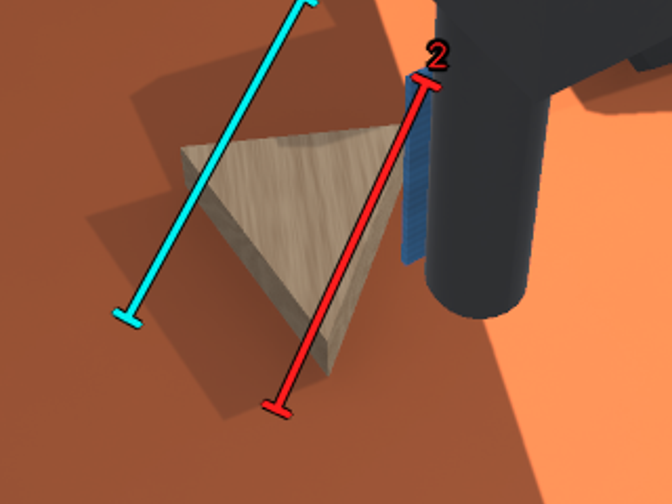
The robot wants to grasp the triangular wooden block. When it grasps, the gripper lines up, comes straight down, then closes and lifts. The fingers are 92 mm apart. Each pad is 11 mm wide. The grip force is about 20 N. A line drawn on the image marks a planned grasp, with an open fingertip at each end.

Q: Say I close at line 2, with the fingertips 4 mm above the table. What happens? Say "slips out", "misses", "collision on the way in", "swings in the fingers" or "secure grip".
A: secure grip
